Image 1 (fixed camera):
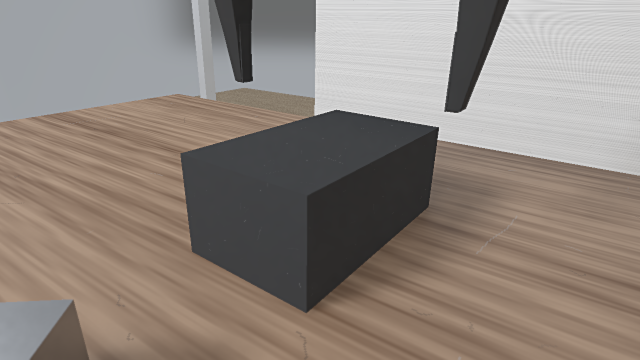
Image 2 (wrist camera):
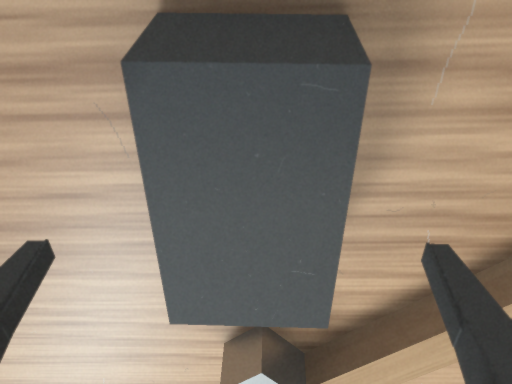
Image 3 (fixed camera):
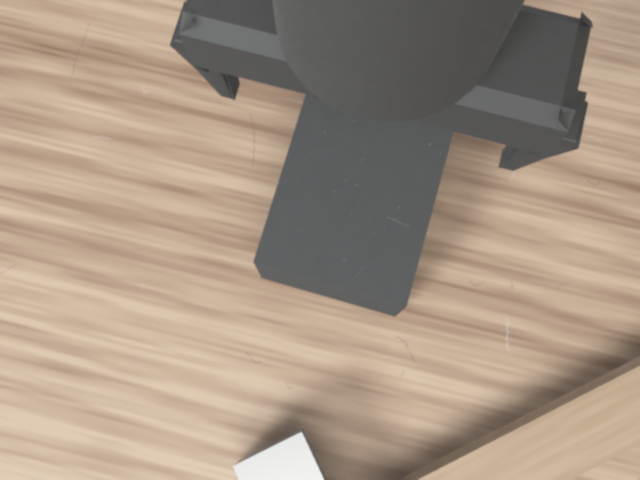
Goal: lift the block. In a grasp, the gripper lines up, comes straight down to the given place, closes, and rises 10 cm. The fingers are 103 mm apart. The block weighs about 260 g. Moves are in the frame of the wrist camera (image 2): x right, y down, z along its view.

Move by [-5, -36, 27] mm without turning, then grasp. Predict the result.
It's held firmly, and lifts cleanly.

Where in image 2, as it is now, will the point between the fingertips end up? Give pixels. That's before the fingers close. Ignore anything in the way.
[224, 132]

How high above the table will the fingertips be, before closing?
20 mm

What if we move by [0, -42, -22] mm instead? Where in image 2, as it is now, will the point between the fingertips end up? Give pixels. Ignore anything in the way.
[230, 77]

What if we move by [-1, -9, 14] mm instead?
[235, 213]

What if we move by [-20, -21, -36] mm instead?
[123, 164]

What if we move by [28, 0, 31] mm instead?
[321, 238]

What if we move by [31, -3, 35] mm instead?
[326, 229]
